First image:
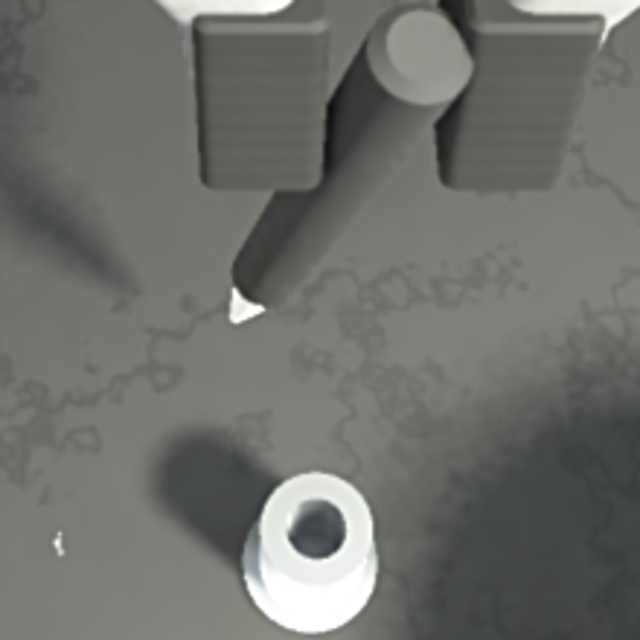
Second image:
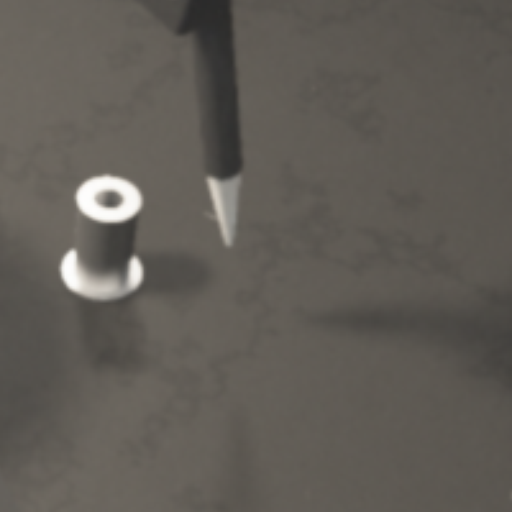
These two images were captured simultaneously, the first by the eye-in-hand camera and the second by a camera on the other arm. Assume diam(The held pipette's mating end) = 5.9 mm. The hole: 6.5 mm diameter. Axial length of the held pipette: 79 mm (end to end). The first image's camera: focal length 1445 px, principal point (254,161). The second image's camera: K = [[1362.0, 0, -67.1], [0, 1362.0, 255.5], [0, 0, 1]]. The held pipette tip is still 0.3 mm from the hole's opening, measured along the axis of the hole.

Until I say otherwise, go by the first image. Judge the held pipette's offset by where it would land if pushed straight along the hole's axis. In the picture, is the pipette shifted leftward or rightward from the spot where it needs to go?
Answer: It's shifted leftward.
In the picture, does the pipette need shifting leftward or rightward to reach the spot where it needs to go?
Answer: It needs shifting rightward.
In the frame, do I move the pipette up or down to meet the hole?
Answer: down
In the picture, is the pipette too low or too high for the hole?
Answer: It's too high in the picture.
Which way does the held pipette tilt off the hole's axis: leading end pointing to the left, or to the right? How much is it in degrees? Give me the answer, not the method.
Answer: Left, 9 degrees
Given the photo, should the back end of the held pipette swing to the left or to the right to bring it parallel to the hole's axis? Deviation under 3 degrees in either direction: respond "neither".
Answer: Left
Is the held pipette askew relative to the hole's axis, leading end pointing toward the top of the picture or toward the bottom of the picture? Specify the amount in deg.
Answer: Up, 6 degrees
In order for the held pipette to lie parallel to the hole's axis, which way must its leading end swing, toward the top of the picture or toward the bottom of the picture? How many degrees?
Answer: Down, 6 degrees
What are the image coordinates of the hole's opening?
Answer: (316,528)
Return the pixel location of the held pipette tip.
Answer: (235,317)
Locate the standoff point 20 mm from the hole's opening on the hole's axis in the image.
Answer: (325,488)
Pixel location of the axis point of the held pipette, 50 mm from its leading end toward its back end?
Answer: (328,184)
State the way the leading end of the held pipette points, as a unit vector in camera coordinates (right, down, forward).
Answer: [-0.16, 0.32, 0.94]
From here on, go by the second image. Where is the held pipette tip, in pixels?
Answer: (229,243)
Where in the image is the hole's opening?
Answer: (109,198)
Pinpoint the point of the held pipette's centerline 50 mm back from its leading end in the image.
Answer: (211,34)
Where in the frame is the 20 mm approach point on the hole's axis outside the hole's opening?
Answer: (117,120)
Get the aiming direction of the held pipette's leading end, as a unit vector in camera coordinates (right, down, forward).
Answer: [0.21, 0.67, 0.71]
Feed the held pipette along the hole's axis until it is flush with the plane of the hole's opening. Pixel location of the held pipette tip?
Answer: (229,244)
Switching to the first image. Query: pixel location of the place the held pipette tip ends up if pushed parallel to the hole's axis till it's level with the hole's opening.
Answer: (235,318)
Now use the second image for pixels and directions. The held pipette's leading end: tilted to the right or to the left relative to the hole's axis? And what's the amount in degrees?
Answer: Right, 11 degrees
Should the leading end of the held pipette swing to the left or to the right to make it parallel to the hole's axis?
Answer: Left
